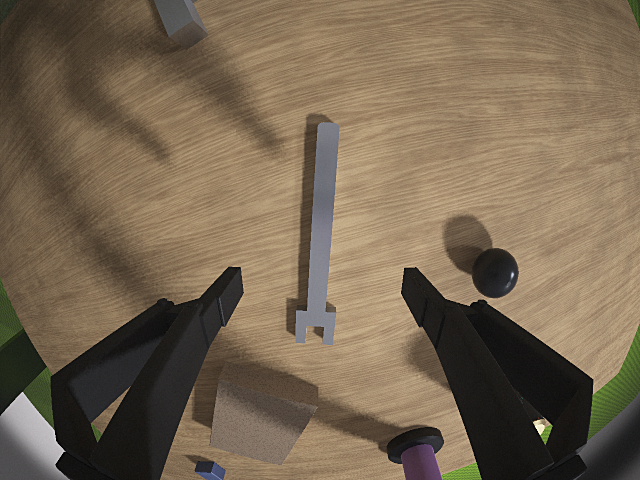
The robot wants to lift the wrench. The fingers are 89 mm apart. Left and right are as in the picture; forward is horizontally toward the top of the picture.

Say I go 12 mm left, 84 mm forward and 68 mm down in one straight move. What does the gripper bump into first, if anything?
Nothing
